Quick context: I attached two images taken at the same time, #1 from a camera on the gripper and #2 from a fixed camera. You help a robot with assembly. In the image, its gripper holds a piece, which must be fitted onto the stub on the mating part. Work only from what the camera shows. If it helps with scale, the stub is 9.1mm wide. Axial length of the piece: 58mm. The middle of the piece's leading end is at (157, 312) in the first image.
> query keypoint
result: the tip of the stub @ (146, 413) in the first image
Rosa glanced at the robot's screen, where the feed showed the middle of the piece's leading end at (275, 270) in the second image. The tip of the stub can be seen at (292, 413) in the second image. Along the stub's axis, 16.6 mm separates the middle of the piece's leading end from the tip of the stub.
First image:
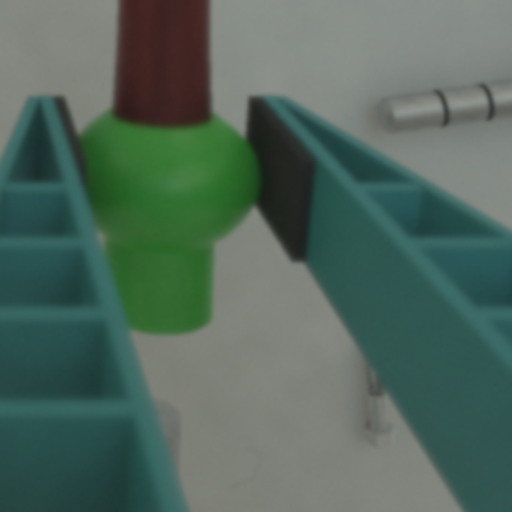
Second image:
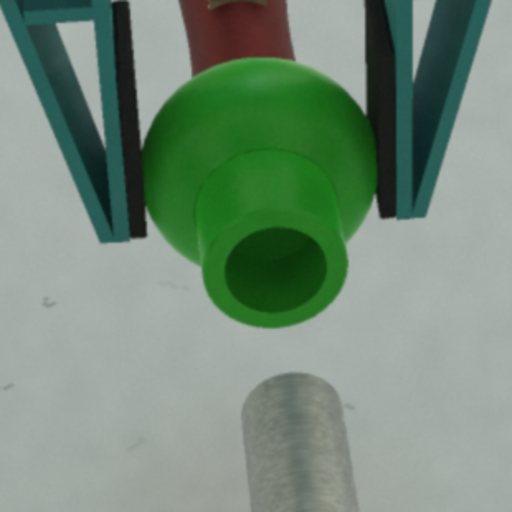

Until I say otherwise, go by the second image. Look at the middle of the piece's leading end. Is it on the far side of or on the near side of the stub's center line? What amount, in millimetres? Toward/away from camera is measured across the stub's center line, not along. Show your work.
The second image: leading end at (275, 270), stub at (292, 413)
The first image: leading end at (157, 312), stub at (146, 413)
Let g be the gap along the axis, d the offset away from the second image's camera, and s the offset to the right in the second image
s ≈ 0.3 mm
In the second image it looks 13.6 mm out along the axis: 0.6 g - 0.8 d = 13.6
In the first image it looks 12.3 mm out along the axis: 0.87 g + 0.48 d + 0.07 s = 12.3
Solving: g = 16.6 mm, d = -4.5 mm
=> 4.5 mm to the near side

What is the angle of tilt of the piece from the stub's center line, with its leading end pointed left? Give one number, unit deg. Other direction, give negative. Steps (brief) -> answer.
Leading end at (275, 270)
50 mm back along its center line: (236, 21)
If it were straight, that would be at (241, 21)
The difference has a component of 5.3 px left
At about 9.05 px/mm, that's 5.3 / 9.05 = 0.6 mm
Its rear end leans asin(0.6 / 50) = 1° that way, so its leading end points right
=> -1

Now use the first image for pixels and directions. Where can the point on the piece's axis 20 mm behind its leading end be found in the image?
(160, 161)

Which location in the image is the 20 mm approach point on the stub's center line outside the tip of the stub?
(151, 272)

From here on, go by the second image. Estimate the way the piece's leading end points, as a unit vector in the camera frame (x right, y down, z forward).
[0.17, 0.51, -0.84]

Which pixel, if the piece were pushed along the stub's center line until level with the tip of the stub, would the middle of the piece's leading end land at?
(289, 373)

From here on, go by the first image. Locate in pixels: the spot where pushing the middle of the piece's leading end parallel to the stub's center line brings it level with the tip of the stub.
(153, 432)

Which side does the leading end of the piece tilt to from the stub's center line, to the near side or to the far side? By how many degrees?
0 degrees

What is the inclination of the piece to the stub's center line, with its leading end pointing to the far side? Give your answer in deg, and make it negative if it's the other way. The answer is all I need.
0
